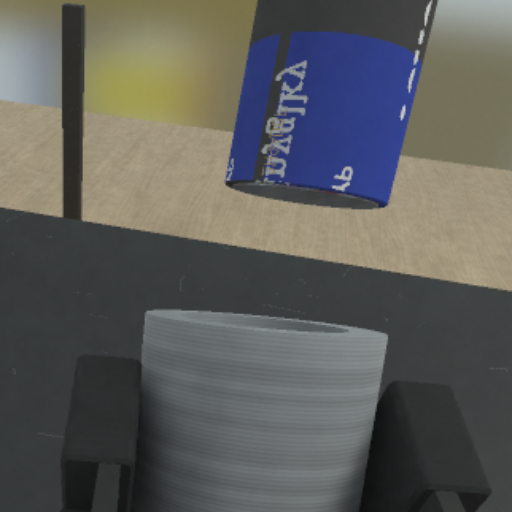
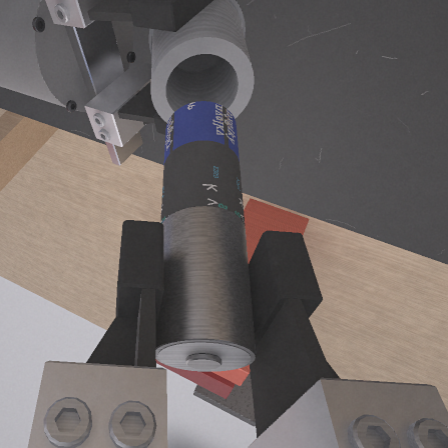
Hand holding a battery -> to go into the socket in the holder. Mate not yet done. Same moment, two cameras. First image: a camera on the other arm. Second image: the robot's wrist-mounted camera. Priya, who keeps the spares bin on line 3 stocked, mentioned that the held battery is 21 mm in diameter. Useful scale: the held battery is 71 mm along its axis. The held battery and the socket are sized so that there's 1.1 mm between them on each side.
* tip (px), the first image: (303,197)
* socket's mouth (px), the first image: (262,322)
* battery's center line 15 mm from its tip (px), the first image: (329,73)
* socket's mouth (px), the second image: (201,89)
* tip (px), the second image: (200,130)
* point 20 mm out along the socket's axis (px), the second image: (205,127)
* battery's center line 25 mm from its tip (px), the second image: (201,192)
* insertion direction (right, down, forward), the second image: [0.04, -0.80, 0.60]
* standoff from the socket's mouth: 16.8 mm
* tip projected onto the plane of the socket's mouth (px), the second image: (197,98)
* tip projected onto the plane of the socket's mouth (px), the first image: (286,324)
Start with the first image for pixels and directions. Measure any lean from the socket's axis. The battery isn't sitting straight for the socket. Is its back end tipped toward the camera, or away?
Toward
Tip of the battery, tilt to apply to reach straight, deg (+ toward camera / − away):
2°
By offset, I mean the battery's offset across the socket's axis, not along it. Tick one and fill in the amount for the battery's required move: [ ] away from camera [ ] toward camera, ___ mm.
Away from camera, 0.8 mm
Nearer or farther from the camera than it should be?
nearer
